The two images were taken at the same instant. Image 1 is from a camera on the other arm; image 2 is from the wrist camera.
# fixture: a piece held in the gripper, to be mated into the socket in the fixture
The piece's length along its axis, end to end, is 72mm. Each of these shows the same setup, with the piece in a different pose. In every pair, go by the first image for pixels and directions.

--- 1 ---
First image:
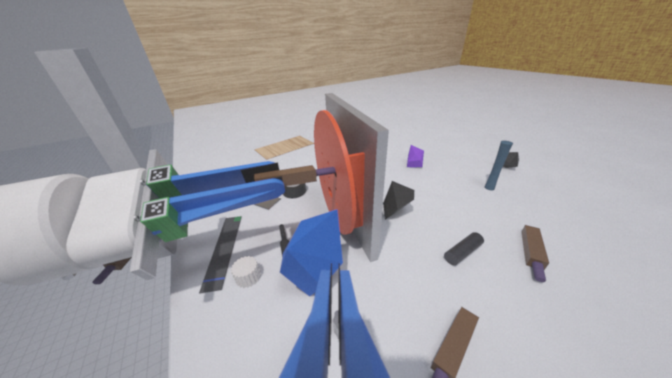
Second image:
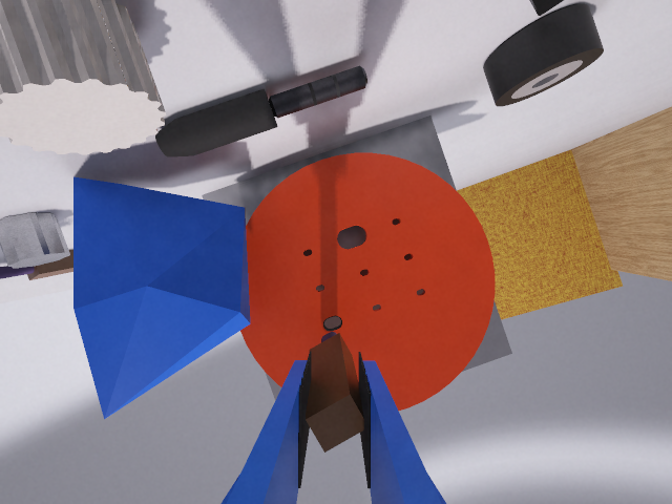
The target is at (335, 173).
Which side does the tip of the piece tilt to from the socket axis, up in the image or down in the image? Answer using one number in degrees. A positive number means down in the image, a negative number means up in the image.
3
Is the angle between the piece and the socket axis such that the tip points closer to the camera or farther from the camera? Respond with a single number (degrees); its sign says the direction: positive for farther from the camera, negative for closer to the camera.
0
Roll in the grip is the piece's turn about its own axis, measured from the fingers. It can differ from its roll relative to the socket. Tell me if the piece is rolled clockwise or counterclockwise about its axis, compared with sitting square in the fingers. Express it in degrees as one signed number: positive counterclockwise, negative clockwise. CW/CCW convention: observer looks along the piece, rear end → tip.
29
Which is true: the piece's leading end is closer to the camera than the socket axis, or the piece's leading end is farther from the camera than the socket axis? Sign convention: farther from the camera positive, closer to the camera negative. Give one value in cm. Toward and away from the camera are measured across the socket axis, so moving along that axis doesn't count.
-0.63
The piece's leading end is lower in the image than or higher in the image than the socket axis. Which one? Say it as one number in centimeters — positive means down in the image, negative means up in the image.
-0.32
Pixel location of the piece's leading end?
(334, 170)
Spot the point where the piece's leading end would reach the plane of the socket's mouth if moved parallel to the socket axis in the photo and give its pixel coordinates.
(336, 169)
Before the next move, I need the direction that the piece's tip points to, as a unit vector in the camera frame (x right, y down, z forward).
[0.95, -0.16, 0.25]

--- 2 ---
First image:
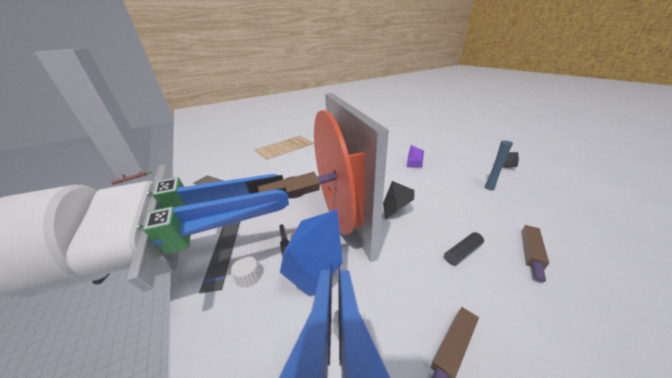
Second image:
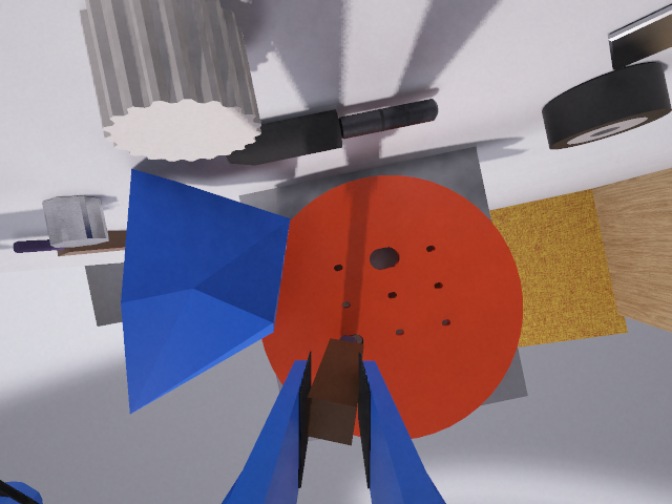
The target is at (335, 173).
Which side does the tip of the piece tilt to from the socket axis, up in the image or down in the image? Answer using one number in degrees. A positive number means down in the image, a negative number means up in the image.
-3
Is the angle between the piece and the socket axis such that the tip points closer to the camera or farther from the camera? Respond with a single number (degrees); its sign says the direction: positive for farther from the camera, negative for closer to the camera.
6
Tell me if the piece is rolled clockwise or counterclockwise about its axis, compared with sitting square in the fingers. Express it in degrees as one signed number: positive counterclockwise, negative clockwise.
-8
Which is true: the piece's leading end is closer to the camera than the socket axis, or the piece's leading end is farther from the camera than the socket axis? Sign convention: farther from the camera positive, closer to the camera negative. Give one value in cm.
-0.16
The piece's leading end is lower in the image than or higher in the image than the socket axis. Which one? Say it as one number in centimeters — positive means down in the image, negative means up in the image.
0.24
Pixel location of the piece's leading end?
(335, 175)
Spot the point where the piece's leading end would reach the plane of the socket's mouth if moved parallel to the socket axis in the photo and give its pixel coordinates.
(336, 175)
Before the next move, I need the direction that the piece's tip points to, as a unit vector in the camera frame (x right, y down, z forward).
[0.91, -0.27, 0.33]
